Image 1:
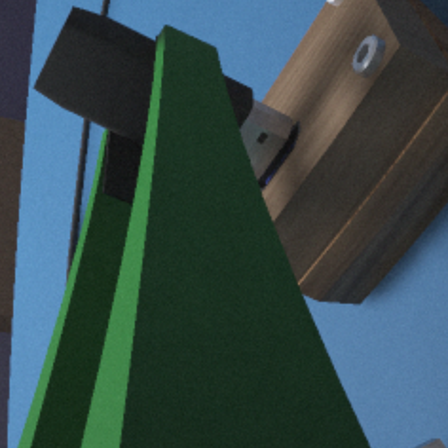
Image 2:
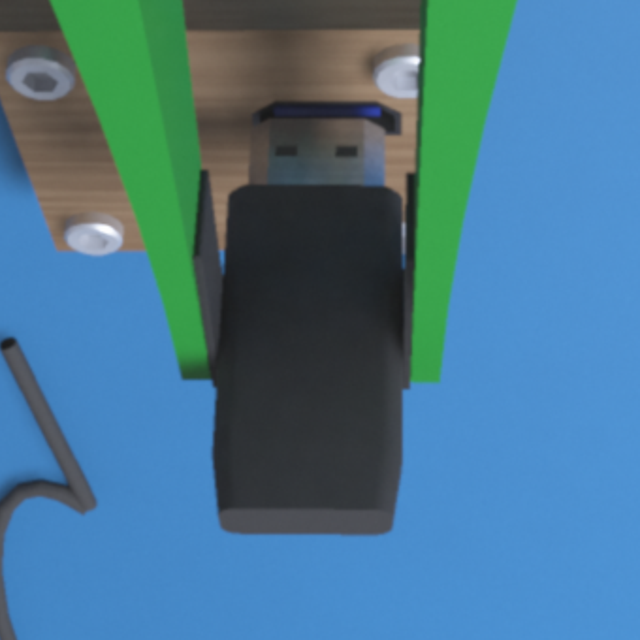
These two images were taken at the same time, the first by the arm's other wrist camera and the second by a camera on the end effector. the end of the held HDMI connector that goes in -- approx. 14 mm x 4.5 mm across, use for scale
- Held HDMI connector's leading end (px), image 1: (273, 153)
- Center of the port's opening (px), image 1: (277, 160)
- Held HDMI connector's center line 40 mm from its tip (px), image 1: (72, 57)
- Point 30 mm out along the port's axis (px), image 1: (129, 89)
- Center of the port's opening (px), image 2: (327, 118)
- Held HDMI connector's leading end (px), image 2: (318, 129)
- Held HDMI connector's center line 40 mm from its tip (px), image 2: (307, 483)
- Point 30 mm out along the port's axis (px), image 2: (319, 373)
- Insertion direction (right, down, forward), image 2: [0.01, -0.88, 0.48]
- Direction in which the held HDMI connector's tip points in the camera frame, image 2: [0.01, -0.88, 0.48]
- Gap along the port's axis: 1.5 mm
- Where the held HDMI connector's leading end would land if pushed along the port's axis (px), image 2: (318, 117)
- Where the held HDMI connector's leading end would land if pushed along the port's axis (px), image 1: (280, 156)
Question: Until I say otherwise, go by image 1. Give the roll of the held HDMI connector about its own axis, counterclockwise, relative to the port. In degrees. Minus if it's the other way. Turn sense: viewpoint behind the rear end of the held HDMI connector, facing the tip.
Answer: -1
